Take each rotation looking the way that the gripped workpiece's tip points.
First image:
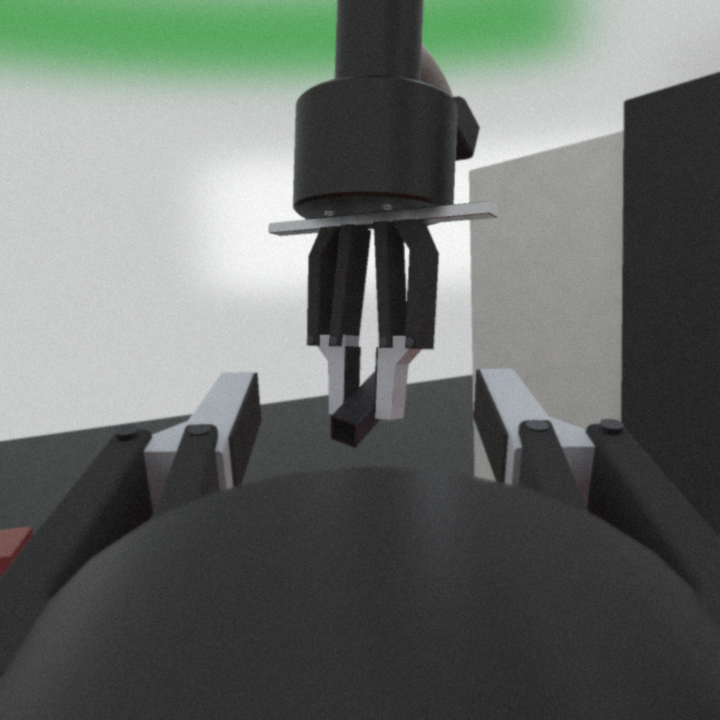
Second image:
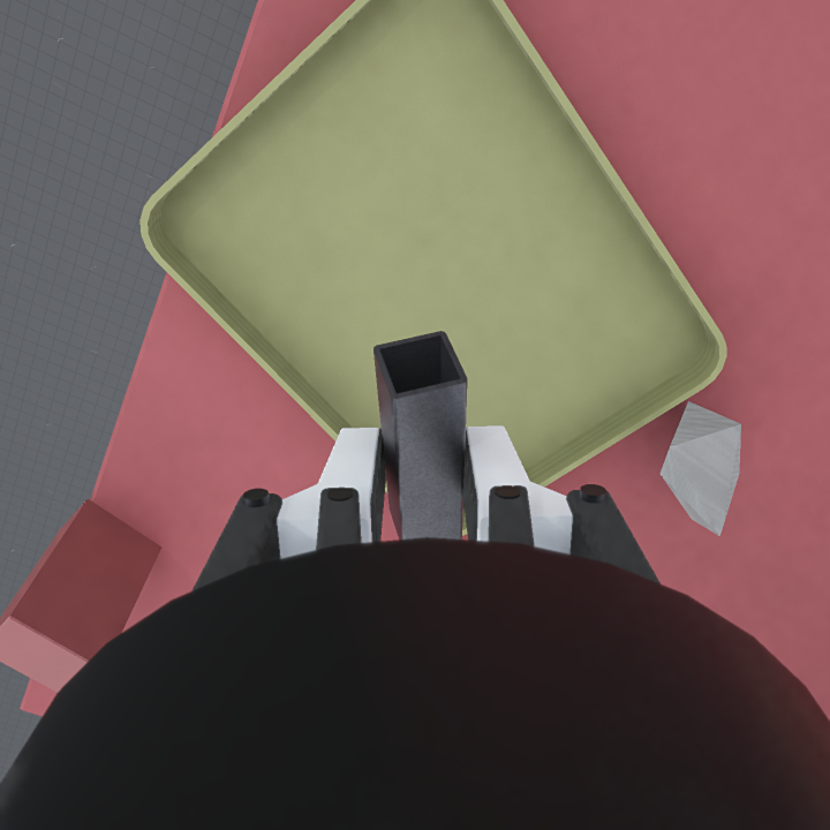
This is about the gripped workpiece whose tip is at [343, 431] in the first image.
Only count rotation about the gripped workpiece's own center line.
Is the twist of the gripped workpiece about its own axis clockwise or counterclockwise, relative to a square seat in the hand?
Counterclockwise
